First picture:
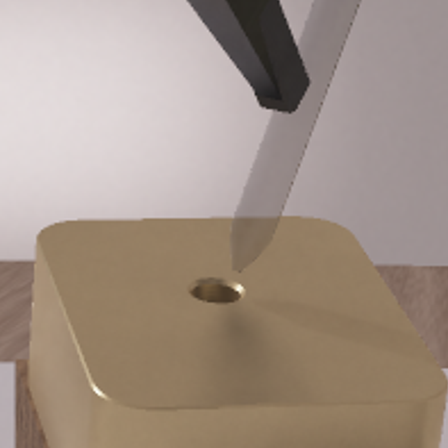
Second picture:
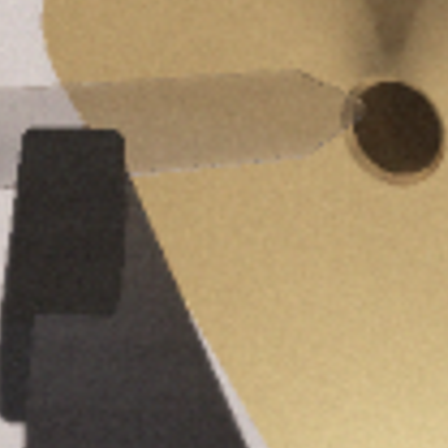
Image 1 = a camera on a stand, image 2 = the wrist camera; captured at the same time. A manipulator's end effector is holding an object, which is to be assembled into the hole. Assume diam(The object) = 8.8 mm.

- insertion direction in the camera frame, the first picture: [-0.04, 0.90, 0.43]
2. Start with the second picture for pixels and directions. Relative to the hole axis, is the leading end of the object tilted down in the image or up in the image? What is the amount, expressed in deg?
5 deg down
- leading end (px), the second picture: (357, 108)
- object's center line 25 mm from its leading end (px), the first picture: (279, 155)
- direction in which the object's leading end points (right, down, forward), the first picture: [-0.34, 0.94, 0.08]
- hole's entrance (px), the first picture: (216, 290)
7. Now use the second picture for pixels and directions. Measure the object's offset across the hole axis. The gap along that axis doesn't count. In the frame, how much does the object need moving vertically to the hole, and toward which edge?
3.2 mm, toward the bottom edge
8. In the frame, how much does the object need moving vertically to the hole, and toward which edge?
3.2 mm, toward the bottom edge
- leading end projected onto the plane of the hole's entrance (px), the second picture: (375, 97)
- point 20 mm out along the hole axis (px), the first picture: (224, 200)
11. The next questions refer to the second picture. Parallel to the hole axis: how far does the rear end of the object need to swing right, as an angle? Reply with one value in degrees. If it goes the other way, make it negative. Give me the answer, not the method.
+26
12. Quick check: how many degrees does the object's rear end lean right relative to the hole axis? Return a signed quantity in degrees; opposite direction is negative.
-26
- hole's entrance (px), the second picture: (392, 130)
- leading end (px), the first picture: (237, 271)
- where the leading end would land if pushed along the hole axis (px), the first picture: (235, 290)
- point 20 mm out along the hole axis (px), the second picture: (305, 190)
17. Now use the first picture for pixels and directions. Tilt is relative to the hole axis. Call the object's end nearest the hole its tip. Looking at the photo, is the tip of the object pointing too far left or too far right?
It's pointing too far left.
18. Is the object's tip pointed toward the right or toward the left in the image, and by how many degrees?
Toward the left, 15°
